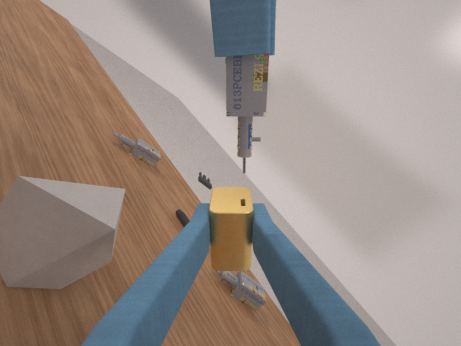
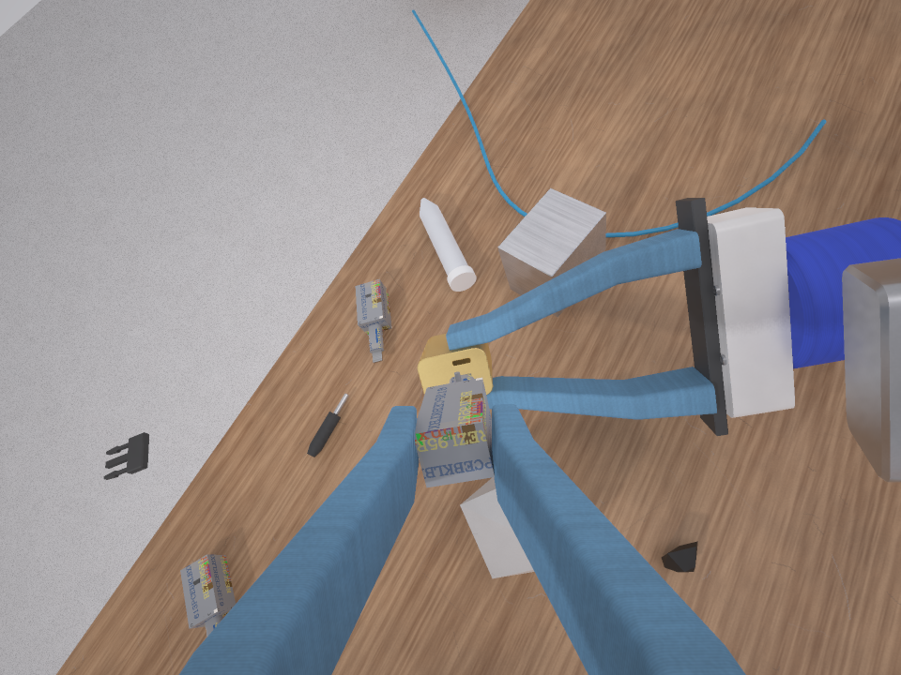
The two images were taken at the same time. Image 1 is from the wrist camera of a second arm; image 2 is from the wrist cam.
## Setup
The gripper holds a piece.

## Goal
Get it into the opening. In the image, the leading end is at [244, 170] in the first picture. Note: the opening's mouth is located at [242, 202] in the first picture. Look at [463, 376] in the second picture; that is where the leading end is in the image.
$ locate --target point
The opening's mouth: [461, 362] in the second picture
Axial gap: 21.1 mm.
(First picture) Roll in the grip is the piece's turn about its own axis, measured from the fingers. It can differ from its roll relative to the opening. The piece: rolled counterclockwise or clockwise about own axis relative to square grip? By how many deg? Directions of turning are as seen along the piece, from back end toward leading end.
11.5° counterclockwise
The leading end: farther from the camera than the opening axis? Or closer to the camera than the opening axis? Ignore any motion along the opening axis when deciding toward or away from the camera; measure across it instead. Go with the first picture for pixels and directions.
closer
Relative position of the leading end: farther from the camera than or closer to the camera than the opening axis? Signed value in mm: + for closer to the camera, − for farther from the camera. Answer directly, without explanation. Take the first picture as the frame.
1.7
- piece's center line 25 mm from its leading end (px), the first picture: [244, 127]
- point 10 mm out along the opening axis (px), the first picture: [243, 187]
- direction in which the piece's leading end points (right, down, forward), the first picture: [0.00, 0.93, 0.36]
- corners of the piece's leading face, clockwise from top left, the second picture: [454, 376], [471, 373], [471, 375], [455, 378]
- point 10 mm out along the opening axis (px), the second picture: [460, 368]
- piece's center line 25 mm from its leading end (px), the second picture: [460, 397]
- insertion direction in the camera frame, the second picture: [0.07, -0.27, 0.96]
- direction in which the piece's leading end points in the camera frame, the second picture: [0.07, -0.27, 0.96]
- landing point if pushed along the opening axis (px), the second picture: [464, 361]
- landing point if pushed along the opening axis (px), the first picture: [243, 203]
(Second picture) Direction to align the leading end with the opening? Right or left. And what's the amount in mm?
1.6 mm left
